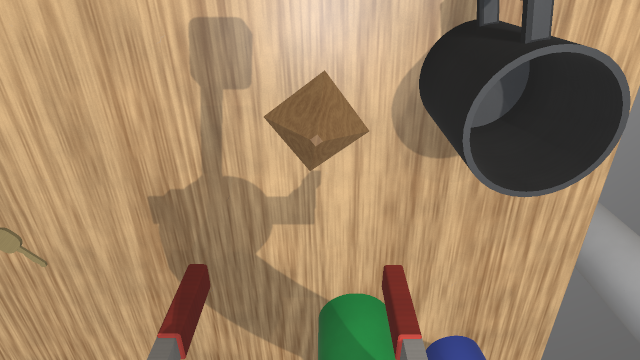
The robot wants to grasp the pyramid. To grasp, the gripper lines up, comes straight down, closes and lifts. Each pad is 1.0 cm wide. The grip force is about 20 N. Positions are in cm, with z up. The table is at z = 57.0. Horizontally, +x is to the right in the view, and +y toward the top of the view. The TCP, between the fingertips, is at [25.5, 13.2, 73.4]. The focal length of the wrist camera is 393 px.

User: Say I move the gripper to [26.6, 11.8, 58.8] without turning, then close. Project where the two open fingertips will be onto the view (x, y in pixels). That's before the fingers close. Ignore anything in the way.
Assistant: [274, 157] and [368, 157]

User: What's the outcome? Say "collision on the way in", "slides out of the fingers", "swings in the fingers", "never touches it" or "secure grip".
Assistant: slides out of the fingers

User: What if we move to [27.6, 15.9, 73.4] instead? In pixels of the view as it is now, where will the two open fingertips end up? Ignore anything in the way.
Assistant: [255, 221] and [443, 222]

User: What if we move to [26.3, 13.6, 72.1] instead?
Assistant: [234, 248] and [397, 249]
